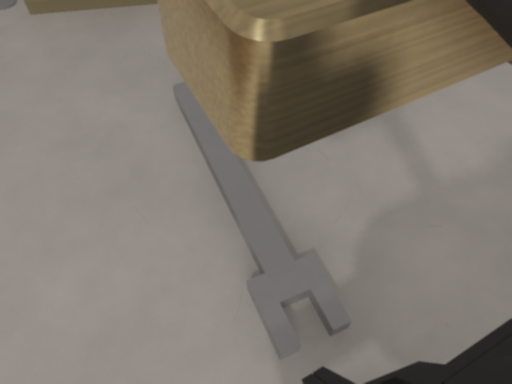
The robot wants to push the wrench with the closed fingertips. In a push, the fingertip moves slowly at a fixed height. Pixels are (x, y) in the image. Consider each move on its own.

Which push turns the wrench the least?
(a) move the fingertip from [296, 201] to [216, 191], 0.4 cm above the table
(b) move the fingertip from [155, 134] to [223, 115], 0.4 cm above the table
(a)

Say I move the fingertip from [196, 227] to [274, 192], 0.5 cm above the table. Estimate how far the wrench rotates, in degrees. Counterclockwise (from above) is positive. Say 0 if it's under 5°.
18

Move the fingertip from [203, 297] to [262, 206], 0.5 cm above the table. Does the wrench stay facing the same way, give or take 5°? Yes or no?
No

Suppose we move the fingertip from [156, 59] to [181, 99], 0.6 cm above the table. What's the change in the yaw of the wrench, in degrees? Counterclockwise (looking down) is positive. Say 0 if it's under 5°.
0

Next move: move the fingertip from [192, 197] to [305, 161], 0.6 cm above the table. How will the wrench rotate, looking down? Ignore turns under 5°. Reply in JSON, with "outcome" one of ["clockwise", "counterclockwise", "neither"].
{"outcome": "clockwise"}

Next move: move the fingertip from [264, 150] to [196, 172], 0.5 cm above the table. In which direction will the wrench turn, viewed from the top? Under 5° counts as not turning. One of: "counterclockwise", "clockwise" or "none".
counterclockwise
